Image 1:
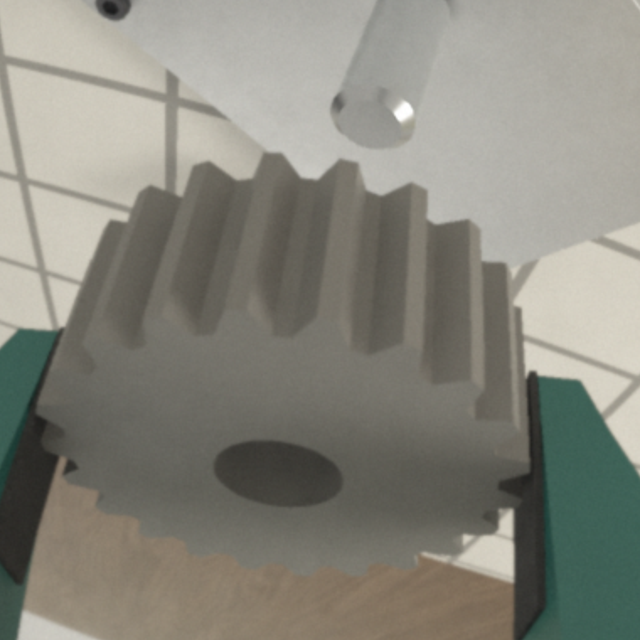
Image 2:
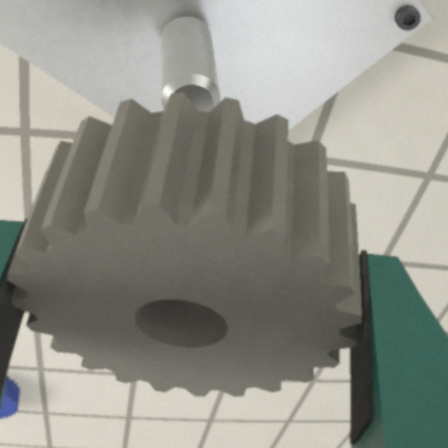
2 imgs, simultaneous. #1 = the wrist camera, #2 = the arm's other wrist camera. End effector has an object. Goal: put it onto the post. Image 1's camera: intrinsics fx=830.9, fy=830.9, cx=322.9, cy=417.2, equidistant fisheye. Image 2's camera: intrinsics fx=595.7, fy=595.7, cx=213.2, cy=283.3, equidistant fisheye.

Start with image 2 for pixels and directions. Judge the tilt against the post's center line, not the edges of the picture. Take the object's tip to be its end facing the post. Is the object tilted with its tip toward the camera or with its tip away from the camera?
It's tilted 5.7° with its tip toward the camera.

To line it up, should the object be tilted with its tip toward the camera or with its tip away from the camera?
Tilt it 5.7° with its tip away from the camera.

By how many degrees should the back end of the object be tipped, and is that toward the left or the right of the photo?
10.0°, toward the right.

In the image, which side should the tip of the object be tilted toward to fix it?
Left

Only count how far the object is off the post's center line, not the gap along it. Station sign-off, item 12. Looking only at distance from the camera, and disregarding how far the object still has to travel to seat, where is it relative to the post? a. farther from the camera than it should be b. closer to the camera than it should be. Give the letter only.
b

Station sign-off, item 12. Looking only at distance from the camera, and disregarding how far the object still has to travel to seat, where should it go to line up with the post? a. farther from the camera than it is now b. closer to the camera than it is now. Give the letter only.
a

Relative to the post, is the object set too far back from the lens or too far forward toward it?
Too far forward toward the lens, 1 mm.
